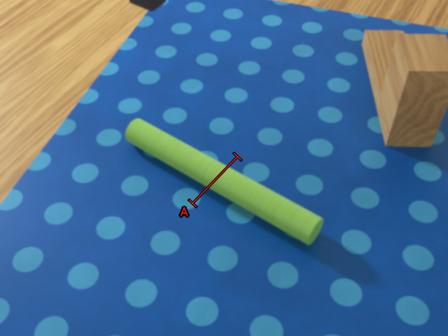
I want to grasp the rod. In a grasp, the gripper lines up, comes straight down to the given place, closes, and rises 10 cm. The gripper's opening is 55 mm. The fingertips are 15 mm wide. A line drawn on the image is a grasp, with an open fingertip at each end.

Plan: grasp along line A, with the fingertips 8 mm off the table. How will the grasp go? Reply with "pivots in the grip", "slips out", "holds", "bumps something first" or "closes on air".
holds
